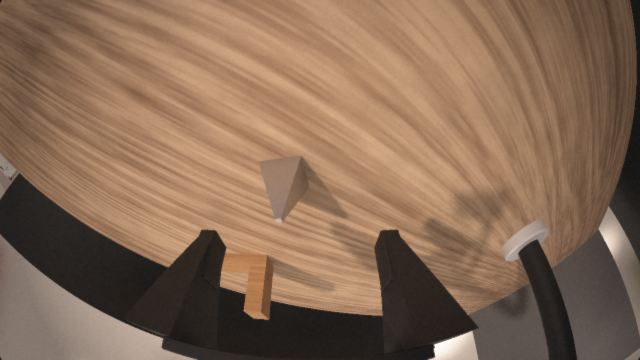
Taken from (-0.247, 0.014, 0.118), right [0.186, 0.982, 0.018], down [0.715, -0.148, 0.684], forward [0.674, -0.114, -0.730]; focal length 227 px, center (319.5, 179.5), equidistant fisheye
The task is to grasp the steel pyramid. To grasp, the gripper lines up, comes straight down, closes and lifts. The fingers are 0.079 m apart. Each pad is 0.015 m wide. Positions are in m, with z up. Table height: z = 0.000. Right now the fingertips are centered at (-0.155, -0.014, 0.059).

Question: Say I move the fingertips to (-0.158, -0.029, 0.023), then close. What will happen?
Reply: It's held firmly, and lifts cleanly.
